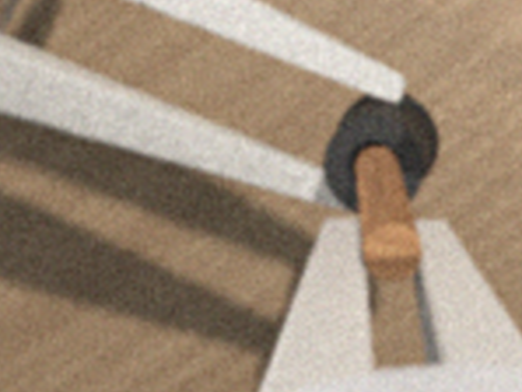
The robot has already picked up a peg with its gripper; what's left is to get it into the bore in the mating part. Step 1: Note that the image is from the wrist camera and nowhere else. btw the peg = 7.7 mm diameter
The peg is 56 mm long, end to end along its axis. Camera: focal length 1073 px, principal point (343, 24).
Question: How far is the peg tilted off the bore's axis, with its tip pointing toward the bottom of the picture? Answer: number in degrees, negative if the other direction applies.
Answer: -1
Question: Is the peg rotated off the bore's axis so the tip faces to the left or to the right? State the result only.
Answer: Left
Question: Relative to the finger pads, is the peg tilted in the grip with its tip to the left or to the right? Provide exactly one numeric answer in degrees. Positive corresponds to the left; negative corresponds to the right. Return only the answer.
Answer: 0
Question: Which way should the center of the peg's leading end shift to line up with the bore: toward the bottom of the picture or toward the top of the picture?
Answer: Down
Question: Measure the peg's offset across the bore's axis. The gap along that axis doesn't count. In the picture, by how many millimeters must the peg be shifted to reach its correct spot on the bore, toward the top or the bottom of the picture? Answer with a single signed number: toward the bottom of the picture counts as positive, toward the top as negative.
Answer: +1.3 mm
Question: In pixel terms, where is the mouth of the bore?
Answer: (373, 166)
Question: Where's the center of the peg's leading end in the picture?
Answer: (377, 167)
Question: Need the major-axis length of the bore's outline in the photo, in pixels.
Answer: 44
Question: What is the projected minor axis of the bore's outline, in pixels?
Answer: 43
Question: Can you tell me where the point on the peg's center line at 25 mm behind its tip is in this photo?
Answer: (383, 198)
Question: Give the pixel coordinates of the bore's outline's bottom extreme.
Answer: (373, 188)
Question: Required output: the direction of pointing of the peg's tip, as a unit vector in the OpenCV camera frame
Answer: [-0.01, -0.07, 1.00]
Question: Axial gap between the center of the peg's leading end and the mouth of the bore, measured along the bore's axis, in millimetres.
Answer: Hard to tell from nearly end-on: probably 0 to 22 mm. A side view would help.
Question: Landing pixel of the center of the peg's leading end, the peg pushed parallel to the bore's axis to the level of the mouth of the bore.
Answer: (380, 159)
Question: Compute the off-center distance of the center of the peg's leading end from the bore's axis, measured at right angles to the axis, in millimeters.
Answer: 1.9
